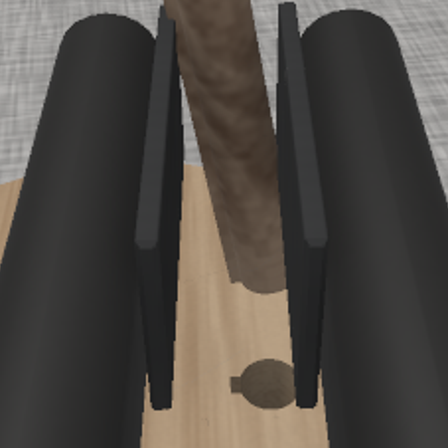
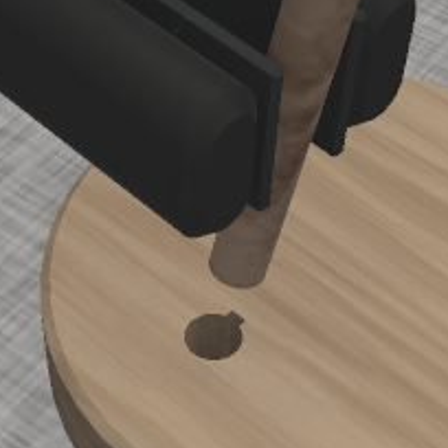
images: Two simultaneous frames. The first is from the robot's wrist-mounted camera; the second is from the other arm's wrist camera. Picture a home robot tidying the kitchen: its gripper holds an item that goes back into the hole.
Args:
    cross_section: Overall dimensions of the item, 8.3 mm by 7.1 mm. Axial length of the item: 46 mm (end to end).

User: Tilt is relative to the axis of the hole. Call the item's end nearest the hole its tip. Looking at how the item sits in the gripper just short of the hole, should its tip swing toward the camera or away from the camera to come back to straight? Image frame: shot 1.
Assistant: Its tip should swing 3° away from the camera.
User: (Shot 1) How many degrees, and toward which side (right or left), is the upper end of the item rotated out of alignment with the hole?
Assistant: 10° to the left
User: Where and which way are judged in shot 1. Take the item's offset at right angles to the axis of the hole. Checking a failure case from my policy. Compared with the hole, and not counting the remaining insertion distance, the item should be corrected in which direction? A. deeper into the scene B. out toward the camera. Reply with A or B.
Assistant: B
